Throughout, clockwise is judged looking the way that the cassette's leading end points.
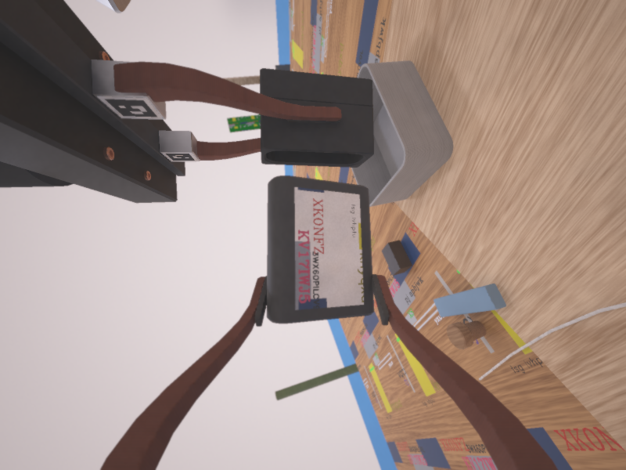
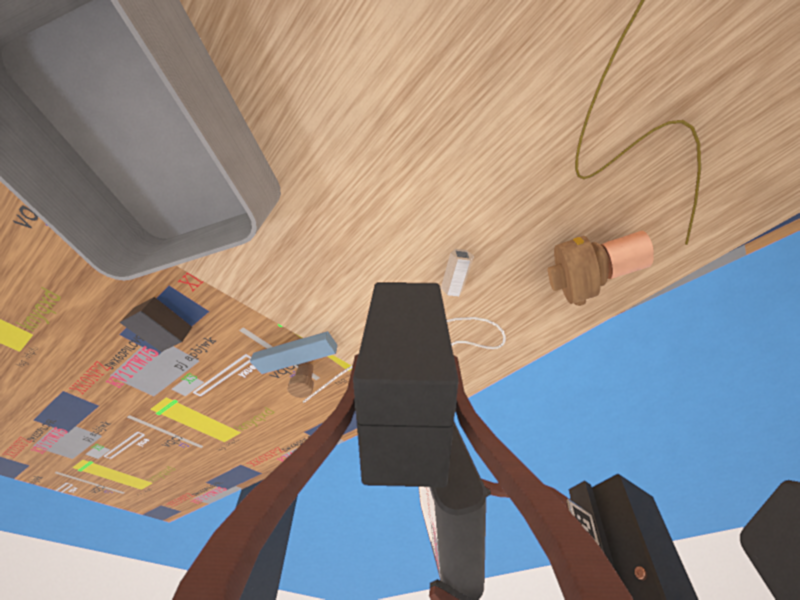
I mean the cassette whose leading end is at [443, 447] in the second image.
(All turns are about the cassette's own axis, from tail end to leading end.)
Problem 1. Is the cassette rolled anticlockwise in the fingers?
No
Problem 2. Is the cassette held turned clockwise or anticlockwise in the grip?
Clockwise
